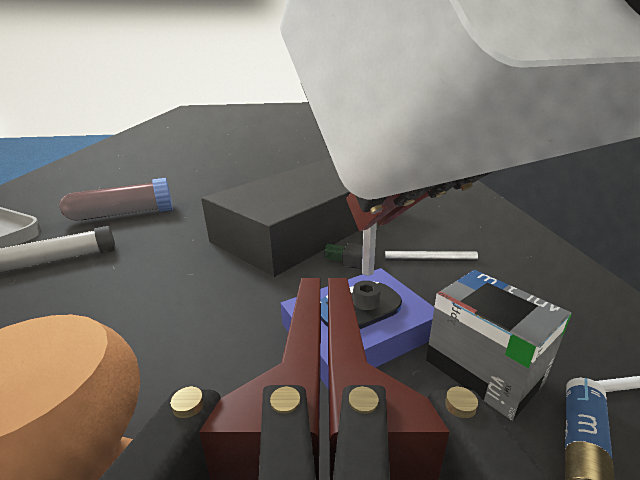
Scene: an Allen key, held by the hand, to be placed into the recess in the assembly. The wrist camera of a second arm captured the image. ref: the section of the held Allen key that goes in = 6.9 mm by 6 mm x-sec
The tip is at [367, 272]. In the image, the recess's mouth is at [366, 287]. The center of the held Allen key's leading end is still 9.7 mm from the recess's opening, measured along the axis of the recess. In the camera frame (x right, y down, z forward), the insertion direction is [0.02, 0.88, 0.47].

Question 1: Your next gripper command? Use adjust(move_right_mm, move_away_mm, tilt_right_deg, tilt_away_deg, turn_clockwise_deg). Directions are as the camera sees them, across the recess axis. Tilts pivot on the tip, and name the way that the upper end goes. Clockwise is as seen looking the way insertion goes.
adjust(0.0, 0.0, 0, 0, 0)

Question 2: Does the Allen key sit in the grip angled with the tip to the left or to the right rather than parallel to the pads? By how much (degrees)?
0 degrees

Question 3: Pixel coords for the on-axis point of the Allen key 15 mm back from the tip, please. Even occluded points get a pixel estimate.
[368, 248]

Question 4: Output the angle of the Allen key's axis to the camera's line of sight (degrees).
57

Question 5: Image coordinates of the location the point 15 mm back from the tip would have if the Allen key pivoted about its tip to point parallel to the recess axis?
[368, 248]

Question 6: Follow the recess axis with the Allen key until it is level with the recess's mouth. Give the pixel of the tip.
[366, 288]
